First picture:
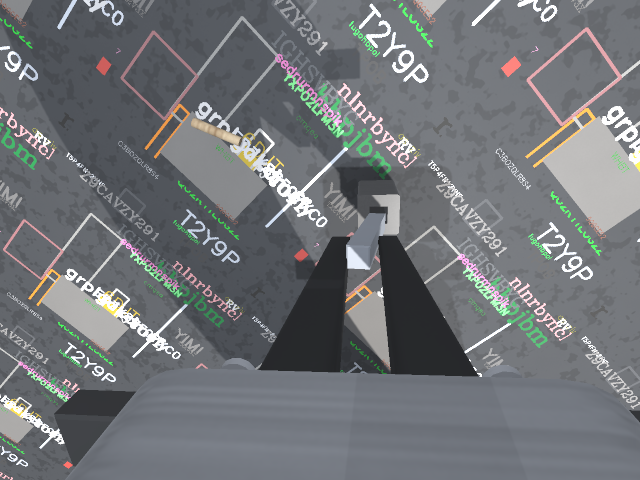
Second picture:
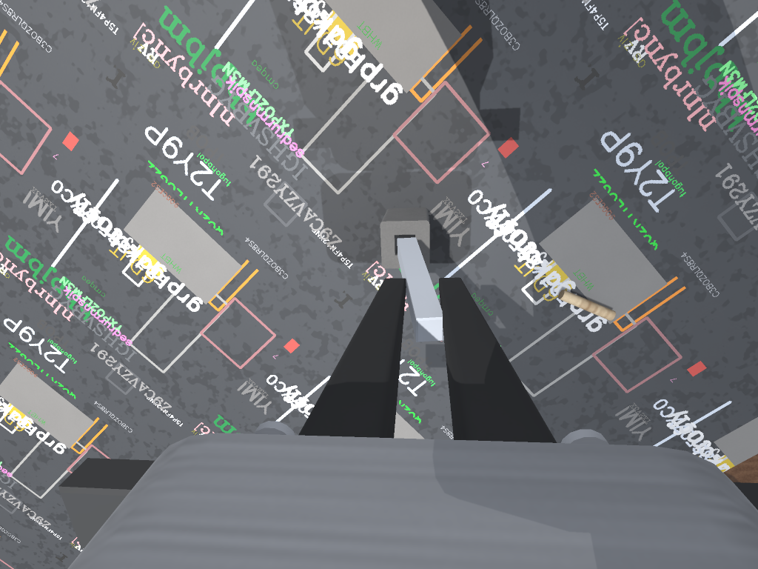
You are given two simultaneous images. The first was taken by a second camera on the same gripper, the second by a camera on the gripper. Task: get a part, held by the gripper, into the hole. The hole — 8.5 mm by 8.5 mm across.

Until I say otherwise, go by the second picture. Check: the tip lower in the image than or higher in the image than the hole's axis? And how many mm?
higher, 1.0 mm
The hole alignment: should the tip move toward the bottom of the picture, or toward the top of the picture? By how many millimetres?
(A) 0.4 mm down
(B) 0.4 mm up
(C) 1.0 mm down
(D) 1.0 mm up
C
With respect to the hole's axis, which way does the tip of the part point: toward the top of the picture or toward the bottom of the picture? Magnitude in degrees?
up, 7 degrees
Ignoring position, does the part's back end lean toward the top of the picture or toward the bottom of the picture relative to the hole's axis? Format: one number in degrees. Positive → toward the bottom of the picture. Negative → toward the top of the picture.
7
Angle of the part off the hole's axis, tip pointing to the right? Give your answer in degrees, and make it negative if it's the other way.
-8
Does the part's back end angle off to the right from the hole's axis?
yes
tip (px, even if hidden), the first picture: (377, 220)
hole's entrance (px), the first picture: (378, 215)
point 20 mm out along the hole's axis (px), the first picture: (380, 228)
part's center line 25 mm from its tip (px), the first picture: (371, 231)
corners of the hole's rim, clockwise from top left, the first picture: (369, 206), (387, 206), (387, 223), (369, 223)
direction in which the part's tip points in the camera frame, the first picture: [0.23, -0.23, 0.95]
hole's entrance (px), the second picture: (405, 245)
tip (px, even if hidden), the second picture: (406, 246)
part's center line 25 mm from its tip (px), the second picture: (413, 271)
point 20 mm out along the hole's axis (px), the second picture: (403, 257)
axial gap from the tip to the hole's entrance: 6.1 mm
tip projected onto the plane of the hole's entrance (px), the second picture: (407, 242)
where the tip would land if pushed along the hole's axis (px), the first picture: (376, 217)
